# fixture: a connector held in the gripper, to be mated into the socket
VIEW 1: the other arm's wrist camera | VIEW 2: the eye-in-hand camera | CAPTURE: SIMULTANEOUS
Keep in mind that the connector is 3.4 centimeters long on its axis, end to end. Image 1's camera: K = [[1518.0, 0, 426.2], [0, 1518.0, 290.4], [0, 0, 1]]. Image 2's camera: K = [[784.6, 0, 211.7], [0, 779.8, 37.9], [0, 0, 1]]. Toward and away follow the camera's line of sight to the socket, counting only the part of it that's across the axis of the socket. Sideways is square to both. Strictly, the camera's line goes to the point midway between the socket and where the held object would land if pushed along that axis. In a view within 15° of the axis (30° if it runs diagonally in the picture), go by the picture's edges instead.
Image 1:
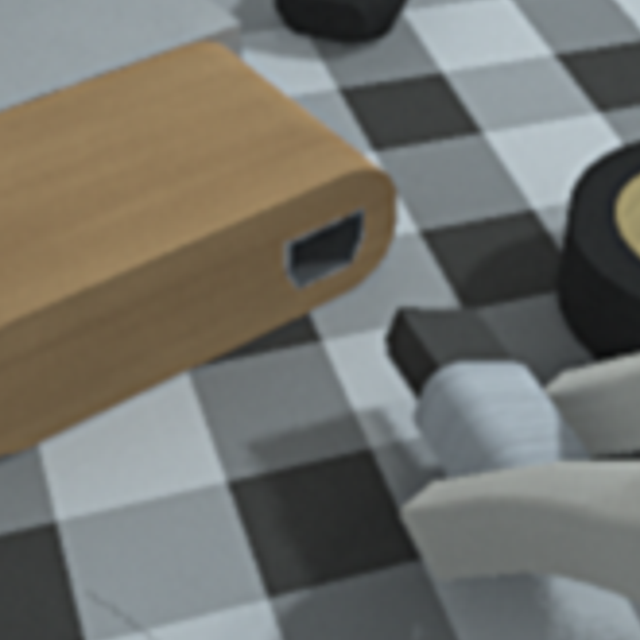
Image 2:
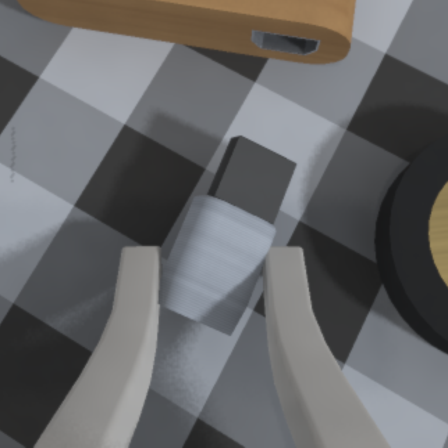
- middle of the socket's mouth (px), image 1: [325, 251]
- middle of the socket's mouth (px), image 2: [284, 43]
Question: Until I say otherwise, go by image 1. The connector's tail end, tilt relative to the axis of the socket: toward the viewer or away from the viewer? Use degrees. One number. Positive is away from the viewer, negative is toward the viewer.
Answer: -7
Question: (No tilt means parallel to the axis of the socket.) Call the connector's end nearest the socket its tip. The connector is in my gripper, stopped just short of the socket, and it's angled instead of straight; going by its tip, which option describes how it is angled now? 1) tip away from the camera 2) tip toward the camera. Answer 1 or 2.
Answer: 1
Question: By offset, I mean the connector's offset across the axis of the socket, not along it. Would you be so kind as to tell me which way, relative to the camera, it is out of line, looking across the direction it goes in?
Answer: Toward the camera
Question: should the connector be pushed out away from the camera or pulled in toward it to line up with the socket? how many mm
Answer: pushed out away from the camera, 3.4 mm
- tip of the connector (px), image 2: [260, 150]
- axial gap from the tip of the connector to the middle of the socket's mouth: 2.47 cm
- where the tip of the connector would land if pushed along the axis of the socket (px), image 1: [317, 239]
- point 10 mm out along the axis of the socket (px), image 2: [277, 87]
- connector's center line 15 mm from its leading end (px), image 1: [476, 404]
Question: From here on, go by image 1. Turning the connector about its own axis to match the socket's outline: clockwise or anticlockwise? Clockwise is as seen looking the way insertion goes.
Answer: anticlockwise
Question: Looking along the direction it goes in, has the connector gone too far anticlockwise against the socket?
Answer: No
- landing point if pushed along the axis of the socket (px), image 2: [278, 37]
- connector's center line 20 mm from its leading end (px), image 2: [222, 245]
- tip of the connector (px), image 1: [424, 331]
